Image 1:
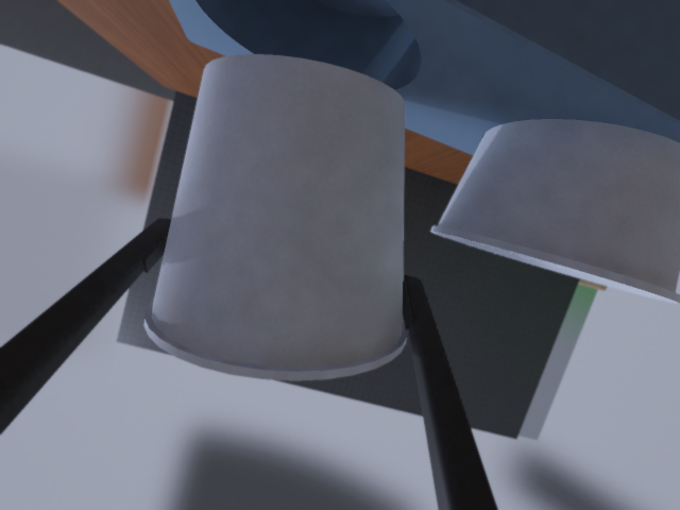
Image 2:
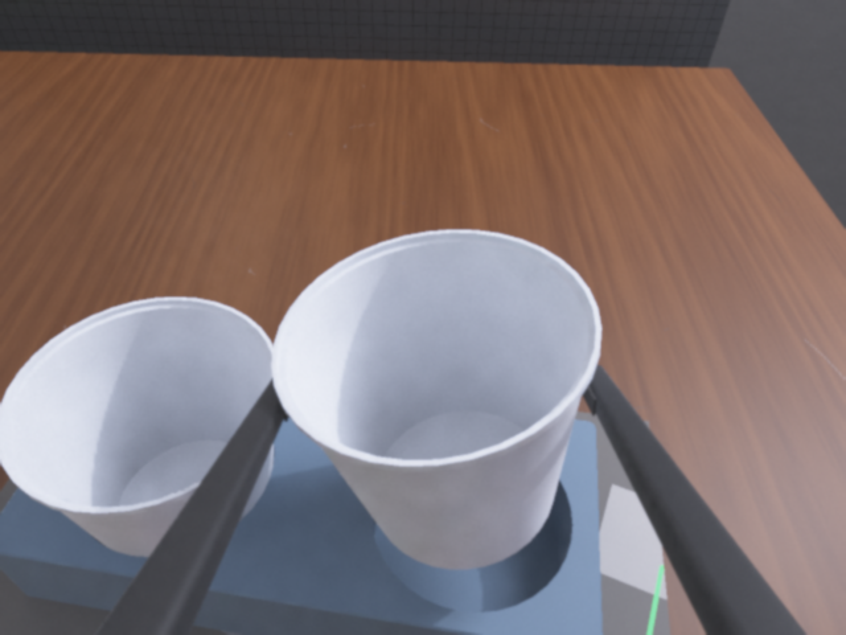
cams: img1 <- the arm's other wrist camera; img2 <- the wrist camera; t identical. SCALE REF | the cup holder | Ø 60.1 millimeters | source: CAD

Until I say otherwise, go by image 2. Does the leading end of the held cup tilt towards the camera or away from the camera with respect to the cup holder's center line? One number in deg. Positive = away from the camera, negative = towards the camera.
-1

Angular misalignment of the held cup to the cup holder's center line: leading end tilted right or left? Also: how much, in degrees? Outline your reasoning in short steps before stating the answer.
Leading end at (461, 482)
50 mm back along its center line: (438, 363)
If it were straight, that would be at (475, 368)
The difference has a component of 36.9 px left
At about 4.28 px/mm, that's 36.9 / 4.28 = 8.6 mm
Its rear end leans asin(8.6 / 50) = 10° that way, so its leading end points right
Answer: right, 10°
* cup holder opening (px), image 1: (308, 38)
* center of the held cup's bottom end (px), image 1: (308, 96)
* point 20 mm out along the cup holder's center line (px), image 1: (287, 114)
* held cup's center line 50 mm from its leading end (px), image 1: (288, 275)
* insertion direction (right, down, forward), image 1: [0.29, -0.95, -0.11]
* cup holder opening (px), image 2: (471, 509)
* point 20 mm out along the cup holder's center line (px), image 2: (476, 473)
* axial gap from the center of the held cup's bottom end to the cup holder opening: 13.4 mm
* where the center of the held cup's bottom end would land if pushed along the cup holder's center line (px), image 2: (458, 505)
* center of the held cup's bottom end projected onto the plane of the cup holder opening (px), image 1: (322, 45)

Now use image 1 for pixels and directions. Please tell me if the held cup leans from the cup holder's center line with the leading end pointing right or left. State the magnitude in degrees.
left, 10°

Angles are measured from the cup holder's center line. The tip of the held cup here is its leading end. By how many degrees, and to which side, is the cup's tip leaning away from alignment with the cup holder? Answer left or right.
10 degrees, left
